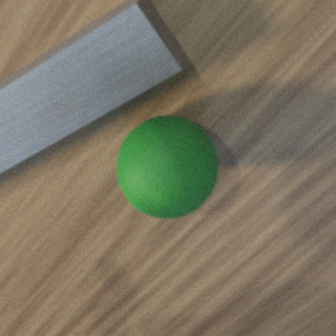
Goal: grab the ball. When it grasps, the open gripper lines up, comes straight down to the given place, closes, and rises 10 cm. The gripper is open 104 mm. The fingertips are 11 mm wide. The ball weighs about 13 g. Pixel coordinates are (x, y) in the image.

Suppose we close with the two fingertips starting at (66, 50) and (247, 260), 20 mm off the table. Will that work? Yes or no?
Yes
